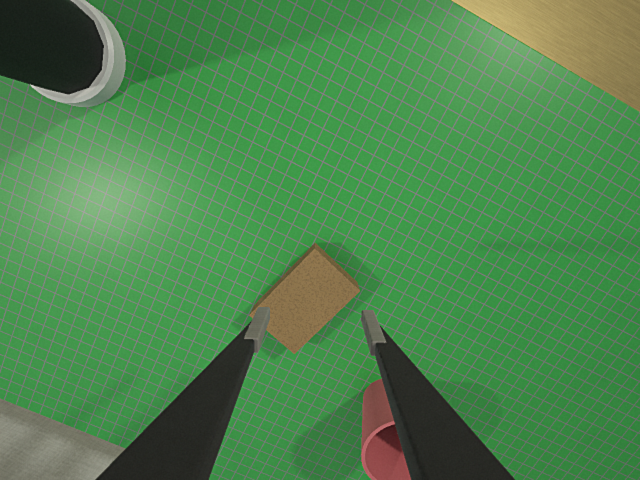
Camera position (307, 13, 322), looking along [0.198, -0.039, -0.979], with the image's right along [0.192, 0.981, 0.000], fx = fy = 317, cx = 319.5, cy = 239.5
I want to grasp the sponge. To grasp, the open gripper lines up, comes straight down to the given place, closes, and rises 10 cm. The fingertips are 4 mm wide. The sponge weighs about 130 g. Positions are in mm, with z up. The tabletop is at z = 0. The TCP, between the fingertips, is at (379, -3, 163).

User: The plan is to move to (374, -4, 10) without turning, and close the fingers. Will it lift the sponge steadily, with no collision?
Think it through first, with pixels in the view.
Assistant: Open fingertips: (290, 243) and (339, 245)
Their height above the table: 10 mm
Way in: clear.
The fingers overlap it by 17 mm from their tips.
They only catch its edge, so the first finger pushes it aside.
Answer: No.

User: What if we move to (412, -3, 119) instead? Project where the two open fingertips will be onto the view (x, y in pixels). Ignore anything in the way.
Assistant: (290, 329) and (361, 331)

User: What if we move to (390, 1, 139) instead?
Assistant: (286, 311) and (365, 314)

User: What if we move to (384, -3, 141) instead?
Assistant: (277, 304) and (357, 306)

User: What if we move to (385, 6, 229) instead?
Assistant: (270, 409) and (416, 413)
